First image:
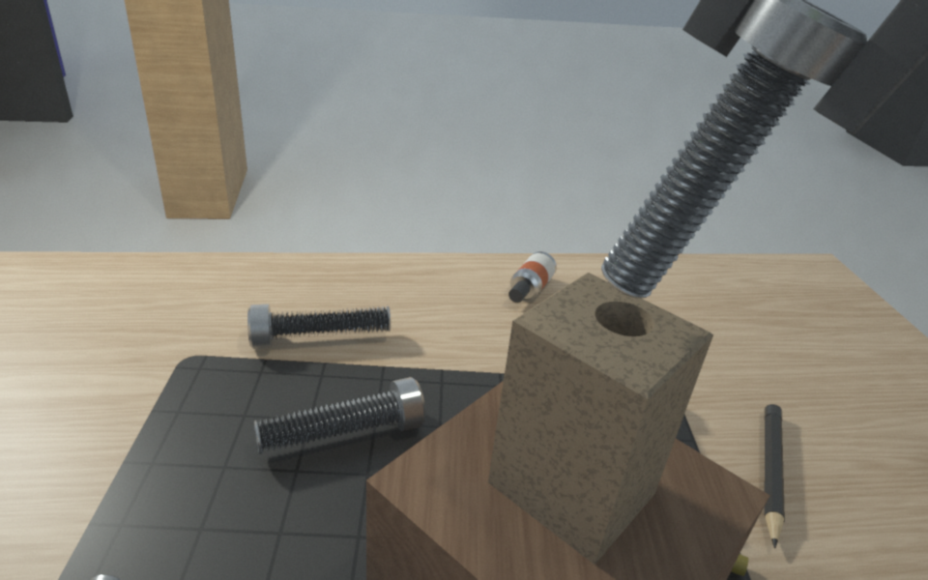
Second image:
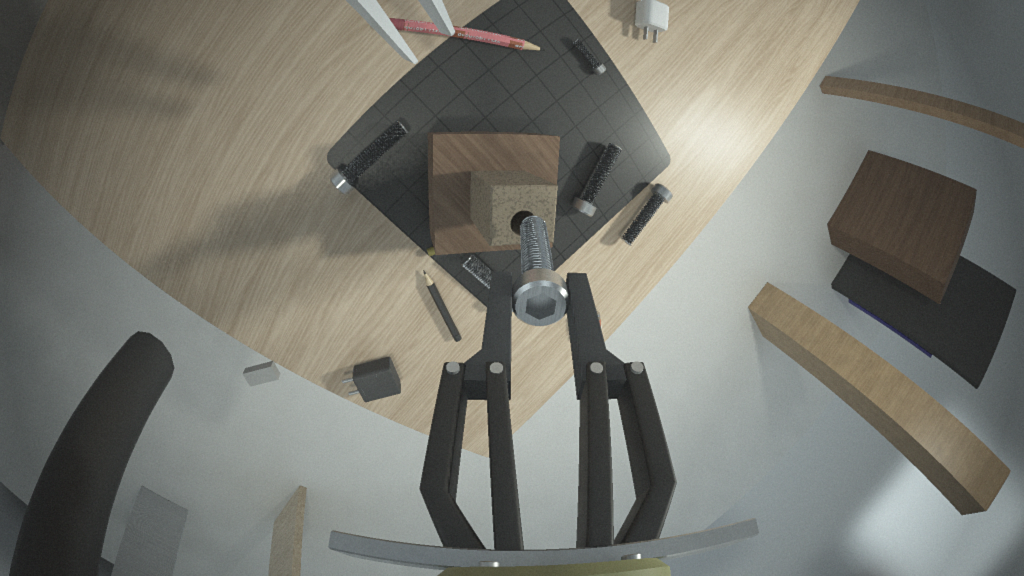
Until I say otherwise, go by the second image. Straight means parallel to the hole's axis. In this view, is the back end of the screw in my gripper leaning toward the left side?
Yes
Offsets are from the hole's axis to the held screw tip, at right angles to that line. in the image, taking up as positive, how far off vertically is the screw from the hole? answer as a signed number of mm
+1.0 mm
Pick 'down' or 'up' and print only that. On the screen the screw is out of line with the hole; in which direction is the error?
up
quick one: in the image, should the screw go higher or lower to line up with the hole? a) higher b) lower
b
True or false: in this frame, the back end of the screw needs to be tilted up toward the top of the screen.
True
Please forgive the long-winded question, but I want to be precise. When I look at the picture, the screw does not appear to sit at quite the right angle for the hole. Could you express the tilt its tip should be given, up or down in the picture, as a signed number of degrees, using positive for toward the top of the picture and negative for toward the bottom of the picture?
-8.9°
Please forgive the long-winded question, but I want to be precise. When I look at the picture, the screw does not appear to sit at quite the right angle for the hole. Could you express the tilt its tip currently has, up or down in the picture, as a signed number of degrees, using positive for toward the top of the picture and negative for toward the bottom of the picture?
+8.9°
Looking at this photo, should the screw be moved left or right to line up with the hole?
It should be moved left.
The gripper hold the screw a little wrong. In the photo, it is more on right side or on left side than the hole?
Right side
